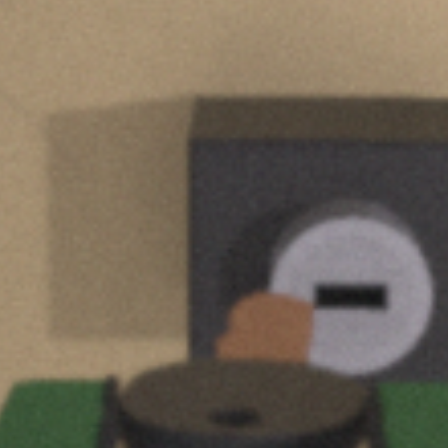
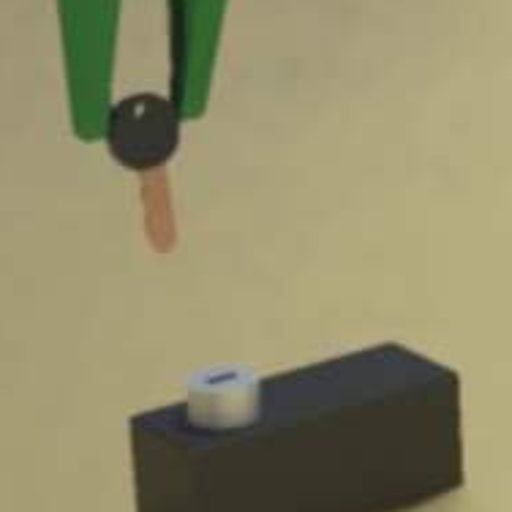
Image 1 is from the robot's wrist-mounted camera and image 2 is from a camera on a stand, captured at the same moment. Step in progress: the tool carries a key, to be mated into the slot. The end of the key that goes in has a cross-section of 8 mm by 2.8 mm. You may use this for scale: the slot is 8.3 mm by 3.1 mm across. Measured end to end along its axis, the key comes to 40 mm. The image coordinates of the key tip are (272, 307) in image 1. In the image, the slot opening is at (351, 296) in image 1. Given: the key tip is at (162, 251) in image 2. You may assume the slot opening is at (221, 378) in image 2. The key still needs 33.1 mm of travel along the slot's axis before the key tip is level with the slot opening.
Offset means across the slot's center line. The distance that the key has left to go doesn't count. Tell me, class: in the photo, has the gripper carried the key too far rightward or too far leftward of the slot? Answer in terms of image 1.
It has carried it too far leftward.

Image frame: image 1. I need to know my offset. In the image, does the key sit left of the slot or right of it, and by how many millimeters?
Left of it, 9.2 mm

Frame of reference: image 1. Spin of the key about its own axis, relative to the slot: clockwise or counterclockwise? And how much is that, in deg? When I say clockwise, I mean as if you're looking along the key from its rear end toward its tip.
0°

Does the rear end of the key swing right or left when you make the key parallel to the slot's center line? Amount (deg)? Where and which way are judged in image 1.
5° right

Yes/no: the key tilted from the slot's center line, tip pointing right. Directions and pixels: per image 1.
yes

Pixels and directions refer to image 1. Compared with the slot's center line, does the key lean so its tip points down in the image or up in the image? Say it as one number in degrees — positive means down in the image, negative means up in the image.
0

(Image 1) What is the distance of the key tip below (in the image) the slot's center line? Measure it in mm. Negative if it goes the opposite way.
-8.1

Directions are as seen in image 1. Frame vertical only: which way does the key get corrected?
Toward the bottom
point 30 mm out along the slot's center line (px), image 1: (369, 381)
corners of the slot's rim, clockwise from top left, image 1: (314, 282), (389, 283), (388, 310), (313, 309)
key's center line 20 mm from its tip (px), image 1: (254, 373)
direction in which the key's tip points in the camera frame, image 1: [0.09, -0.19, 0.98]
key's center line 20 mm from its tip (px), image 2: (150, 174)
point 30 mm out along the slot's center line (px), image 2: (213, 263)
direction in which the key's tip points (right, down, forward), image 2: [0.12, 0.93, 0.35]
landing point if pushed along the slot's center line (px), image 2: (173, 378)
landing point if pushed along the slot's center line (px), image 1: (268, 225)

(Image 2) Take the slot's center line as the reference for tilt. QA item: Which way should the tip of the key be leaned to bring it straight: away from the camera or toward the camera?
The tip should be leaned 2° toward the camera.

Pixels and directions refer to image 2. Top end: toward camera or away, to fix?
away
